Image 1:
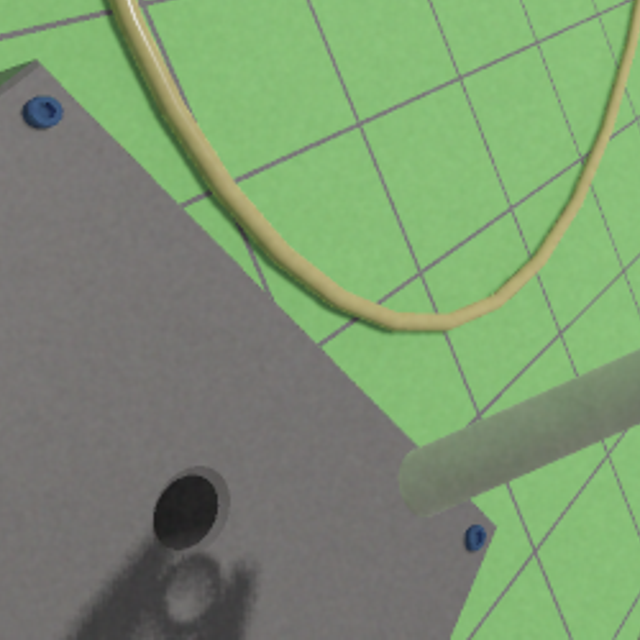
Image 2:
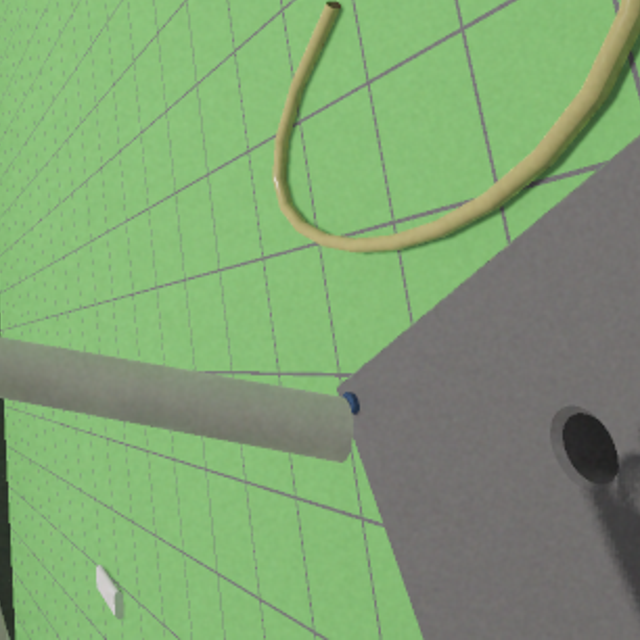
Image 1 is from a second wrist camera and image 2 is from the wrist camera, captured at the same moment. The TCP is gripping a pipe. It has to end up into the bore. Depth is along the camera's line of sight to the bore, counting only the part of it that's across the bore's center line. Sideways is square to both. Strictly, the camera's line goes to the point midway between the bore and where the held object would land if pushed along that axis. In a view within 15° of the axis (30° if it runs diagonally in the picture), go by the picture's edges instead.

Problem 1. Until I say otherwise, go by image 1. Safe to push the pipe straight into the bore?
No. Swing the pipe's tail end 12 deg toward the bottom of the picture and 5 deg toward the viewer, pivoting on its tip. Shift the pipe 1.8 mm toward the top of the picture and 4.2 mm toward the viewer. Then guide it straight in.
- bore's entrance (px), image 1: (192, 510)
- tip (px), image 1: (422, 483)
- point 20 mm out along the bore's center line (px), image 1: (305, 490)
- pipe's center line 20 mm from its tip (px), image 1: (552, 424)
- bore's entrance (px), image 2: (582, 448)
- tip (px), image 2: (340, 429)
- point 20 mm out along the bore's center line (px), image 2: (439, 448)
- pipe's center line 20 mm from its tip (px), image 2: (189, 401)
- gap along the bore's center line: 35.2 mm
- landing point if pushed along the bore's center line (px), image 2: (598, 428)
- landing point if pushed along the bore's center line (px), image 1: (219, 519)

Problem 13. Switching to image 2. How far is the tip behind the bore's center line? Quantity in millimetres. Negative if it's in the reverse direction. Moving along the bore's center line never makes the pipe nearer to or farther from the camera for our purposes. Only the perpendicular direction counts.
-3.8

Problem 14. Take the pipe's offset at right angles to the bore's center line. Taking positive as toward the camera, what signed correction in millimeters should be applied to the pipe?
-3.8 mm
